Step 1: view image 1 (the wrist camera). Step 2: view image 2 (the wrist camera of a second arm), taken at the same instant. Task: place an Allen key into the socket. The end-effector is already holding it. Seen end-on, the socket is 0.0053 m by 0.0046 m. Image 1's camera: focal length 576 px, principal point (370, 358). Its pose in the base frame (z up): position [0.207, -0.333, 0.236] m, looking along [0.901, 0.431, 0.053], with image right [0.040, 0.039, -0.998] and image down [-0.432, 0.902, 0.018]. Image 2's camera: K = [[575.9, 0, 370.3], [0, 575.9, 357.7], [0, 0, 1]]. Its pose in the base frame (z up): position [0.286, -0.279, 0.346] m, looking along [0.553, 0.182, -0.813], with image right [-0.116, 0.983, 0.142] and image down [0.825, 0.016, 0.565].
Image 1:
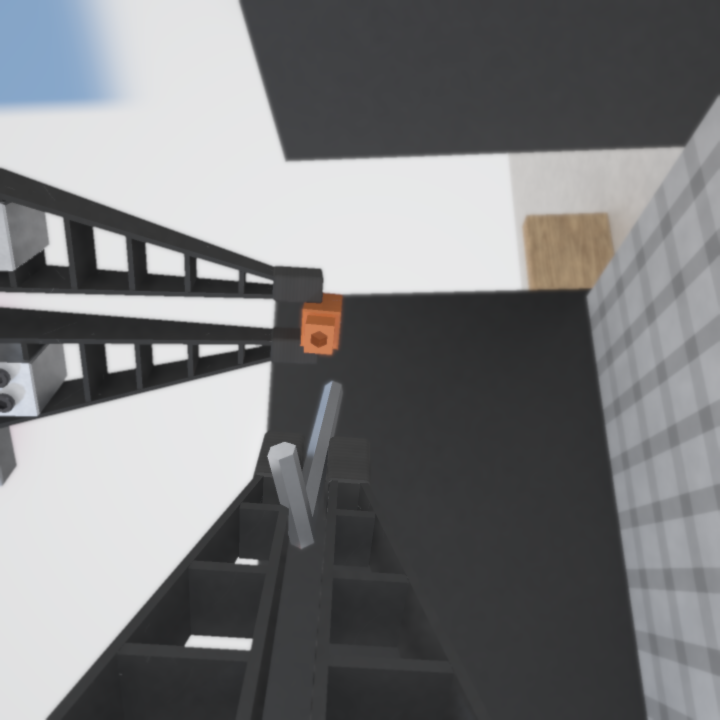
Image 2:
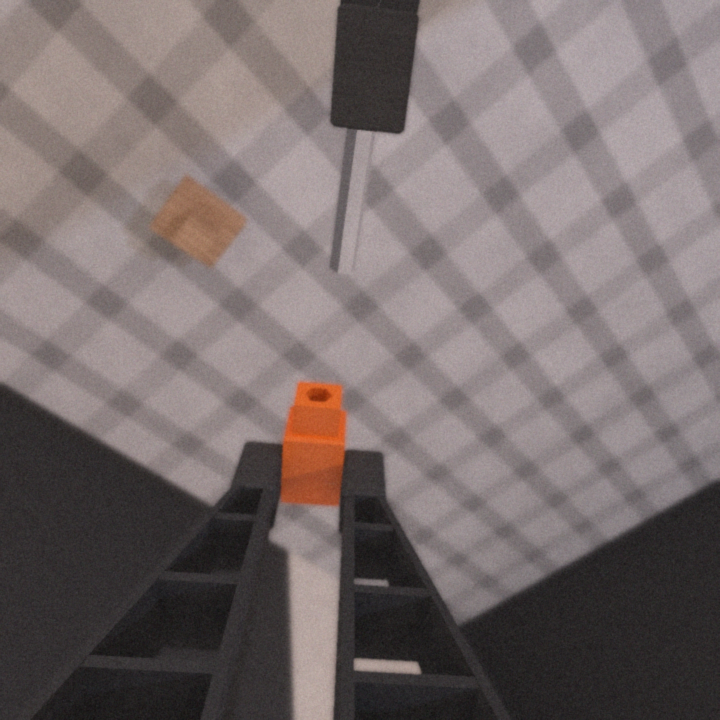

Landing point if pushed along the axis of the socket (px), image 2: (332, 380)
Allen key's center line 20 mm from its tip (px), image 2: (357, 157)
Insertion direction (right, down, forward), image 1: [-0.01, -0.43, 0.90]
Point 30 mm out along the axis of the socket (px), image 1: (310, 391)

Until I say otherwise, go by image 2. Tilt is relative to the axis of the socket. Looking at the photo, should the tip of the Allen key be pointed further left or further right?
It should be pointed further right.

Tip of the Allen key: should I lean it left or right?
Right.

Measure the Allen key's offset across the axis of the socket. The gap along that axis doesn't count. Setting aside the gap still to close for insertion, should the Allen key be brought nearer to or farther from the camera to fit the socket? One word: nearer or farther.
nearer

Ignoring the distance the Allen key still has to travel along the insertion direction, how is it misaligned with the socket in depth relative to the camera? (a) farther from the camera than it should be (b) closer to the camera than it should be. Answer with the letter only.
a
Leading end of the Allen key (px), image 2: (341, 269)

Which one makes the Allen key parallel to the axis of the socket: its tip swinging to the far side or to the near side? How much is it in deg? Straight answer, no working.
Near side, 4°

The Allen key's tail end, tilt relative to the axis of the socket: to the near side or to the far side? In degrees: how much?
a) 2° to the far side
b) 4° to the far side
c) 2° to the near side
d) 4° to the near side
d
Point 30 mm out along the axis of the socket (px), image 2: (330, 244)
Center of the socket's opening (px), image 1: (318, 339)

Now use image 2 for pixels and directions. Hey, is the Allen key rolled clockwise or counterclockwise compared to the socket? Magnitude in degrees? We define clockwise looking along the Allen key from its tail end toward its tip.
Counterclockwise, 13°

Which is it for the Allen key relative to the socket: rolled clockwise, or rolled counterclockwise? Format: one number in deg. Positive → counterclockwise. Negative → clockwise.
13
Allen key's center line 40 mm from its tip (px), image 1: (307, 499)
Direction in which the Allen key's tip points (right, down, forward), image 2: [-0.15, 0.81, 0.57]
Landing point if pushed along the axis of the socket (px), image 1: (337, 348)
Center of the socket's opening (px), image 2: (318, 394)
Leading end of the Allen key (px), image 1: (334, 388)

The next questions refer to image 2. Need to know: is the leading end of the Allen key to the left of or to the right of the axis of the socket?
Right

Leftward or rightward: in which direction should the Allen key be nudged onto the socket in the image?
Leftward

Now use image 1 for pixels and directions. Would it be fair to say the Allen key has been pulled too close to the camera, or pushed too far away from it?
pushed

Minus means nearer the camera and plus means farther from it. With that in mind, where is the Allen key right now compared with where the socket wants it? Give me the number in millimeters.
+2 mm
